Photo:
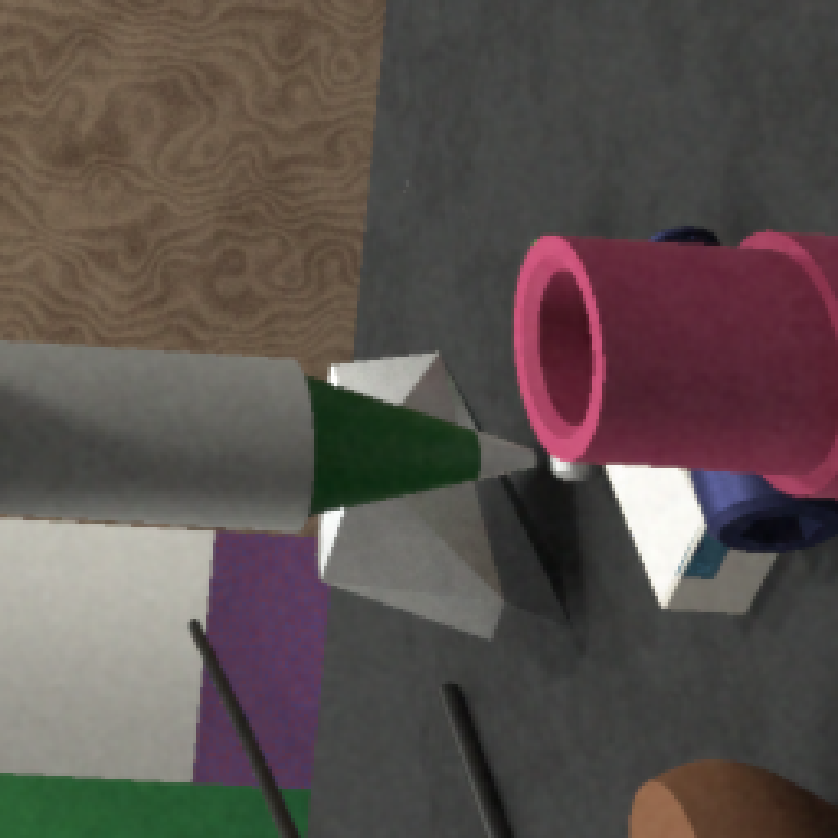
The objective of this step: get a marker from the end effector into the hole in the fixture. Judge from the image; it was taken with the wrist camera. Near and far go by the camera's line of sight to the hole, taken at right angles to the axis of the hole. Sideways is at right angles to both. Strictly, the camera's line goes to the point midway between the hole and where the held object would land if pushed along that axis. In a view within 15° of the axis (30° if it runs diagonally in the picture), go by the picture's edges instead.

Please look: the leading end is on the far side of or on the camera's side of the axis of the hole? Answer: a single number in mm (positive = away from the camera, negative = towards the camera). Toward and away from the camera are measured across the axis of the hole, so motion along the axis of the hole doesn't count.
-14

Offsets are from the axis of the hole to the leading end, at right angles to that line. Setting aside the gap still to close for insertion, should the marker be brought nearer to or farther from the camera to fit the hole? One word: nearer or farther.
farther

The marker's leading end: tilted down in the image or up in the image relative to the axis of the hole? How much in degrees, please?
0.0°

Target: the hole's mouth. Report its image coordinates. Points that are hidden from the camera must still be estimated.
x=555, y=345

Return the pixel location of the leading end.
x=532, y=458

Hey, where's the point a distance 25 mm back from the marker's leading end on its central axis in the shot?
x=291, y=443

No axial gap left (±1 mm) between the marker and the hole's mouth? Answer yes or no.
No

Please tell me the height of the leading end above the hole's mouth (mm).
9

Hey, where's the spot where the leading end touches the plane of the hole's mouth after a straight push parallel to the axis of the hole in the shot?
x=619, y=463
